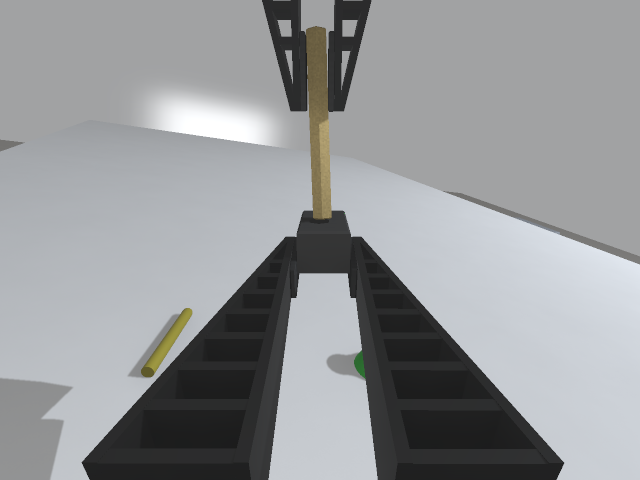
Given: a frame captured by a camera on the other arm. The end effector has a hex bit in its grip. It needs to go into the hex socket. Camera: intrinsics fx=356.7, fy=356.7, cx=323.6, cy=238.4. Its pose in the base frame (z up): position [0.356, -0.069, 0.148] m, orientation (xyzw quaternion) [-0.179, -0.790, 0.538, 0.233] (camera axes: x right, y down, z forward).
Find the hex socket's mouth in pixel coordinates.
(319, 221)

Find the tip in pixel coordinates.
(322, 218)

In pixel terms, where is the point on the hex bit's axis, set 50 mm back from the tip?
(318, 89)

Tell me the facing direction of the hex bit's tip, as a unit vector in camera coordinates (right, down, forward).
[0.03, 0.98, 0.17]

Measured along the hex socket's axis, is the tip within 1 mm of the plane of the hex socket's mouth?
yes

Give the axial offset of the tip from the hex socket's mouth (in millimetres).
0.5 mm

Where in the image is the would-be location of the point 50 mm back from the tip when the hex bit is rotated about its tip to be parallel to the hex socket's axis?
(322, 86)

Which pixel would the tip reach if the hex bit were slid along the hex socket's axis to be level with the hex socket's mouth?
(322, 219)

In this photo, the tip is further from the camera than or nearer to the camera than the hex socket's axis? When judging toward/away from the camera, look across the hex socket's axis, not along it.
further

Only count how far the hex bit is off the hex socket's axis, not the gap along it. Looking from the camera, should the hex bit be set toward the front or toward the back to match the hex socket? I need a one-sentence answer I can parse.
It should be set toward the front.

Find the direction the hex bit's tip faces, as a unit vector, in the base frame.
[-0.09, 0.24, -0.97]

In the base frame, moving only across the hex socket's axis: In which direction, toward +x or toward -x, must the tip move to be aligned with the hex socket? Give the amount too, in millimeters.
+x, 2.7 mm

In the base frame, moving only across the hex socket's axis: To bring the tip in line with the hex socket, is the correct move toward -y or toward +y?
+y

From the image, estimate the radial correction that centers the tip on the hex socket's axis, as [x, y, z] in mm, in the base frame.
[2.7, 1.7, -0.1]

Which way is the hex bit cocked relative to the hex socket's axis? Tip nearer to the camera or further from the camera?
nearer

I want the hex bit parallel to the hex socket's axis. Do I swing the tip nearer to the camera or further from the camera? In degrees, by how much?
further, 6 degrees

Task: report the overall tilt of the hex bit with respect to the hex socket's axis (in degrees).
6 degrees
